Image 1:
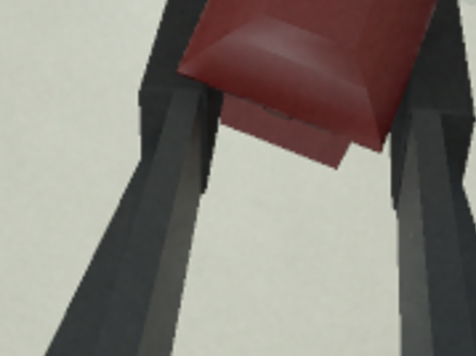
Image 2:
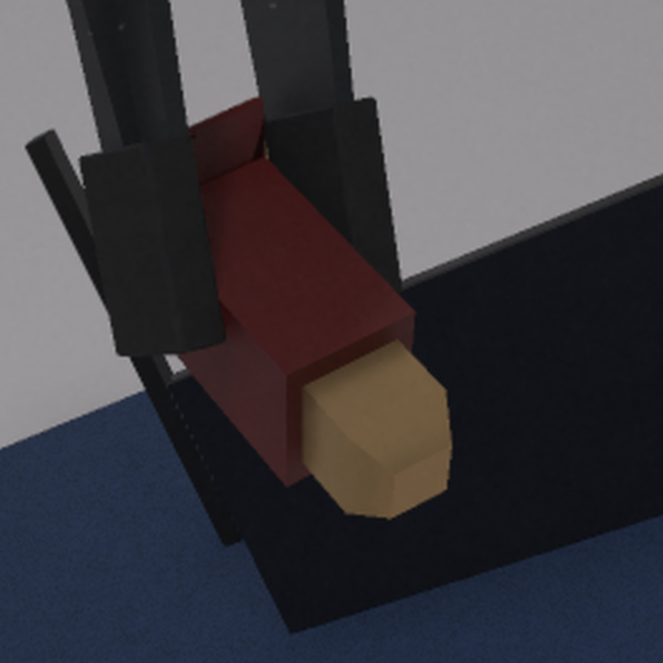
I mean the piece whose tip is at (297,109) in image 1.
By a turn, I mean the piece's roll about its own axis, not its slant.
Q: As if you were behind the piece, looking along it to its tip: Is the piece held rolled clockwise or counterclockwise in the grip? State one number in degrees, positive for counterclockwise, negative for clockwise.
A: -17
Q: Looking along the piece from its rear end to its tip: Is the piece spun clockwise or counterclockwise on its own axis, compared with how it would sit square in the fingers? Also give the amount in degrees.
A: Clockwise, 17°
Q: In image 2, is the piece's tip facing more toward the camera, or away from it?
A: Toward
